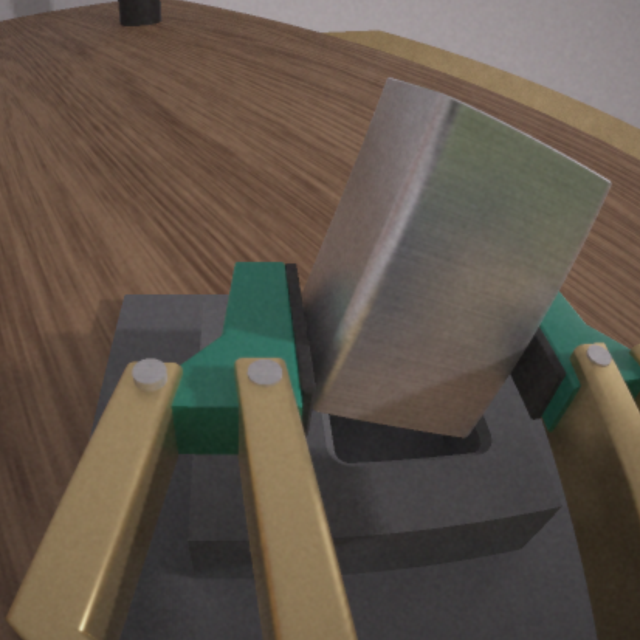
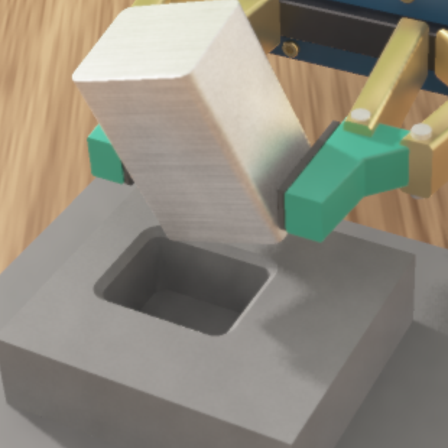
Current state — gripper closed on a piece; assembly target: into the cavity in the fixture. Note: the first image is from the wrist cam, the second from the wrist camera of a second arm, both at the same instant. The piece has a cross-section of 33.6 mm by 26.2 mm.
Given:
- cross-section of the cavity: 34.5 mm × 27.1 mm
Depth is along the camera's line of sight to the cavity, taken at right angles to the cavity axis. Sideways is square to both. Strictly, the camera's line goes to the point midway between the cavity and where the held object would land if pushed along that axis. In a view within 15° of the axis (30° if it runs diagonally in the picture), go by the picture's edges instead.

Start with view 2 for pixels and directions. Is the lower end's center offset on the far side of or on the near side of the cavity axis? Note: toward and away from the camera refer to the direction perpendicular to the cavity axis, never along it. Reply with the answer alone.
Far side
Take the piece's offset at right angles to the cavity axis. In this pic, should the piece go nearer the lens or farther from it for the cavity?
Nearer
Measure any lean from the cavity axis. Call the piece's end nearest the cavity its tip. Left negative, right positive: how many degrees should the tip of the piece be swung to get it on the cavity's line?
-21°
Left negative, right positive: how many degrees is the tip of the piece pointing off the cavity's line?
21°
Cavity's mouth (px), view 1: (403, 405)
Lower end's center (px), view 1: (377, 380)
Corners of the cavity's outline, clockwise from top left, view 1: (322, 364), (454, 360), (487, 446), (337, 458)
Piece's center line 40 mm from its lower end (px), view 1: (476, 181)
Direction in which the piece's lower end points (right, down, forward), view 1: [-0.30, 0.86, 0.41]
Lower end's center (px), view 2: (244, 203)
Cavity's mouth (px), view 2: (186, 278)
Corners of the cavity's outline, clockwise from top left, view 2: (153, 227), (274, 264), (221, 333), (96, 291)
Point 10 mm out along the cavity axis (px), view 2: (183, 246)
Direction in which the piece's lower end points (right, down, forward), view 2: [0.40, 0.74, 0.55]
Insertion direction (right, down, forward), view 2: [0.04, 0.82, 0.58]
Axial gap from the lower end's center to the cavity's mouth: 20 mm
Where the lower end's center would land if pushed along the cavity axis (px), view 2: (248, 268)
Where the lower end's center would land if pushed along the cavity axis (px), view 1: (358, 442)
